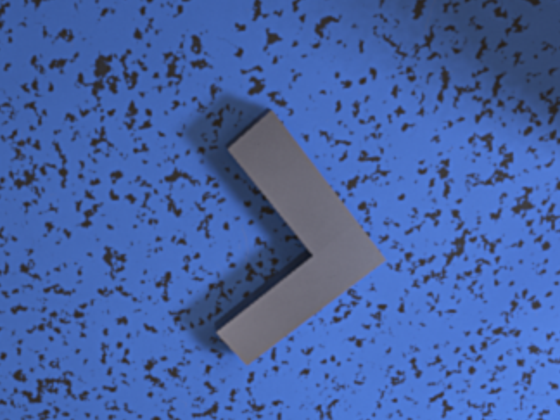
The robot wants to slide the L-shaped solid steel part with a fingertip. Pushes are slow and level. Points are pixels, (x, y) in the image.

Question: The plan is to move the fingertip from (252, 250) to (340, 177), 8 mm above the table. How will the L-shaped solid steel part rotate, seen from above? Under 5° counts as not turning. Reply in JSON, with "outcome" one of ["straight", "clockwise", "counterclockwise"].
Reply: {"outcome": "clockwise"}

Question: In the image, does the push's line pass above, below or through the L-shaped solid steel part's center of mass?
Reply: Above it

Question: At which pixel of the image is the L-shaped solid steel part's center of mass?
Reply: (294, 247)

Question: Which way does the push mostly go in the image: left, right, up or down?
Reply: right
